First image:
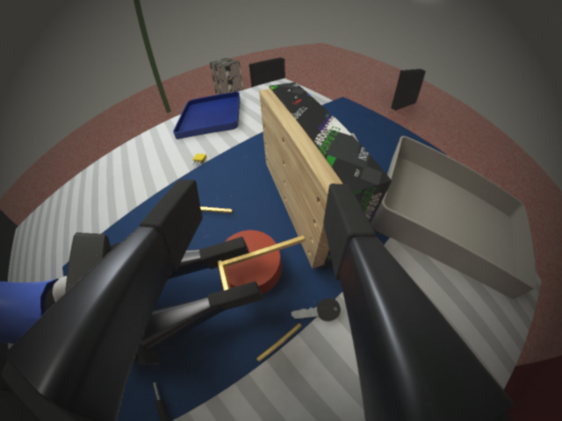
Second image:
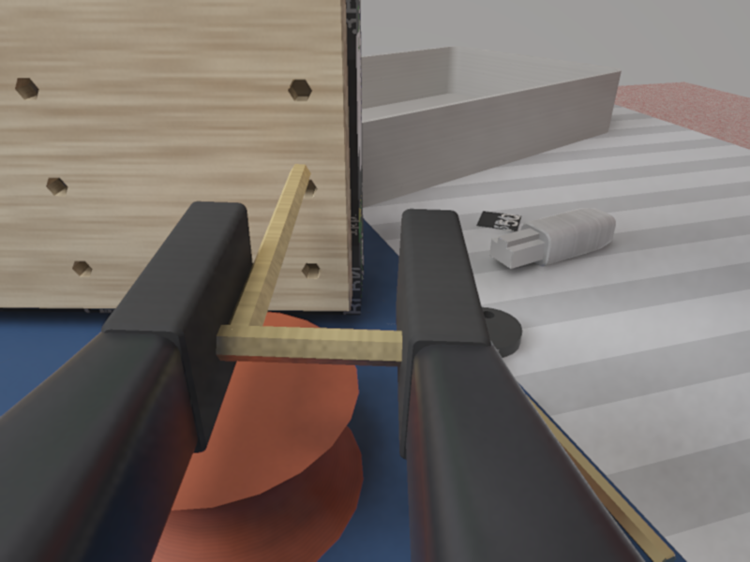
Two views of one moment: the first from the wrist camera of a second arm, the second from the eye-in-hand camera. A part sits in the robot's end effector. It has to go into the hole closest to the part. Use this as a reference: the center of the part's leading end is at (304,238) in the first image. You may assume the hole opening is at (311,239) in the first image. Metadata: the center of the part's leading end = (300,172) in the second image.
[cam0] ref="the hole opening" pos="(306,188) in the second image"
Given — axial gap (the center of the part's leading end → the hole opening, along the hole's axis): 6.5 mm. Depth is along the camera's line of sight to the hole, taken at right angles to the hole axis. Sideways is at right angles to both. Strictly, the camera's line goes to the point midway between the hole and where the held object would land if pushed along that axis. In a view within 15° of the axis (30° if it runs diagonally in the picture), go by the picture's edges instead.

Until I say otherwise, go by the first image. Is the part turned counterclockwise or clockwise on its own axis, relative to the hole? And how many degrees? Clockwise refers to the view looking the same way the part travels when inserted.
2° clockwise

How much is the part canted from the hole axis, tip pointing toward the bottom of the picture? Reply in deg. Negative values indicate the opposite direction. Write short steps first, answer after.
Tip at (304,238)
50 mm back along its center line: (238,259)
If it were straight, that would be at (238,258)
The difference has a component of 1.1 px toward the bottom of the picture
At about 1.4 px/mm, that's 1.1 / 1.4 = 0.8 mm
Its back end leans asin(0.8 / 50) = 1° that way, so its tip points toward the top of the picture
Final answer: -1

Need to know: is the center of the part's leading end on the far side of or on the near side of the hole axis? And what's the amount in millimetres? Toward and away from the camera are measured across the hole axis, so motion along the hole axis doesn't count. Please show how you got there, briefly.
The first image: tip at (304,238), hole at (311,239)
The second image: tip at (300,172), hole at (306,188)
Let g be the gap along the axis, d the offset away from the first image's camera, and s the offset downward in the first image
s ≈ -2.9 mm
In the first image it looks 4.8 mm out along the axis: 0.97 g + 0.26 d = 4.8
In the second image it looks -3.1 mm out along the axis: 0.38 g + 0.92 d + 0.06 s = -3.1
Solving: g = 6.5 mm, d = -5.9 mm
Final answer: 5.9 mm to the near side

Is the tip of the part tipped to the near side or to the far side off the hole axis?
near side
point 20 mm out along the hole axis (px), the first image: (287,247)
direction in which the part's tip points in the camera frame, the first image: [0.95, -0.30, 0.13]
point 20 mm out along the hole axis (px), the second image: (294,221)
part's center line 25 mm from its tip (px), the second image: (283,219)
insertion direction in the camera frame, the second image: [0.02, -0.50, 0.86]
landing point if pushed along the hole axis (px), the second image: (304,163)
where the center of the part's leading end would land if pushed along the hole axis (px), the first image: (312,235)

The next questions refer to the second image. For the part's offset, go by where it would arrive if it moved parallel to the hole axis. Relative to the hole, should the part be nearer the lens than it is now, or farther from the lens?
Farther

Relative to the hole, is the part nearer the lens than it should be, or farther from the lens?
Nearer
